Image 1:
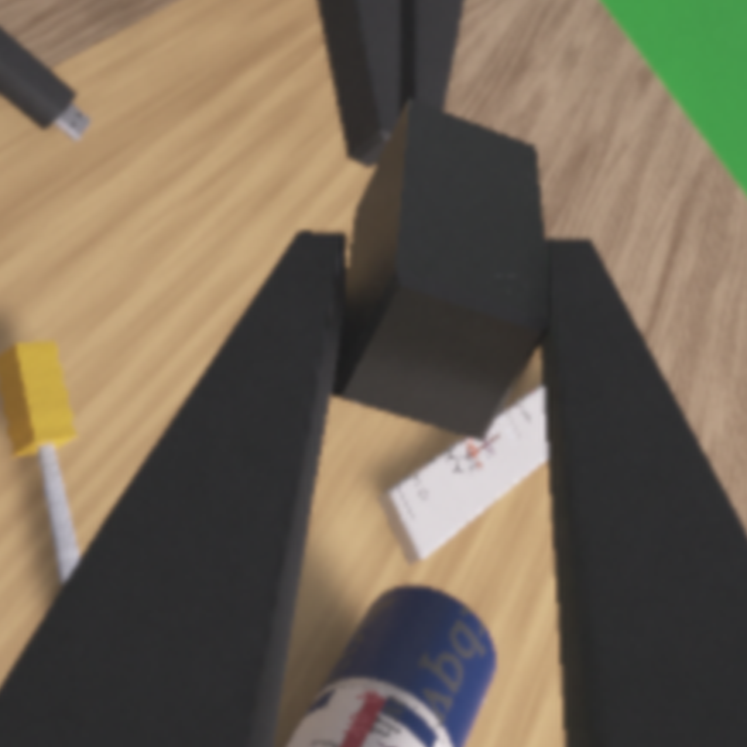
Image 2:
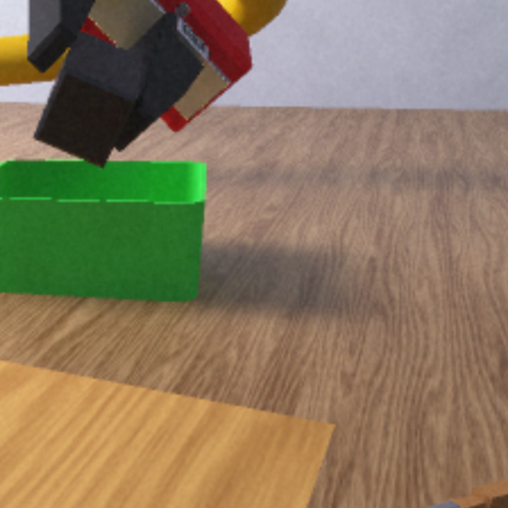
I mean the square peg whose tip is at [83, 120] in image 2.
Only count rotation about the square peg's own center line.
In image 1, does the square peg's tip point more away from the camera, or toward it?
Away
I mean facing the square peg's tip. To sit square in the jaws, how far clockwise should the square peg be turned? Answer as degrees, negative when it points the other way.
+21
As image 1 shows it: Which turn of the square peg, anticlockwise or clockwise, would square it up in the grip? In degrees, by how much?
Anticlockwise, 21 degrees
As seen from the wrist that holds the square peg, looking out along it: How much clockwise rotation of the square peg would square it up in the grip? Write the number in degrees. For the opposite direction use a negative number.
-21
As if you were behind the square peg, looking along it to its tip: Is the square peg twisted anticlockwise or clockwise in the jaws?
Clockwise
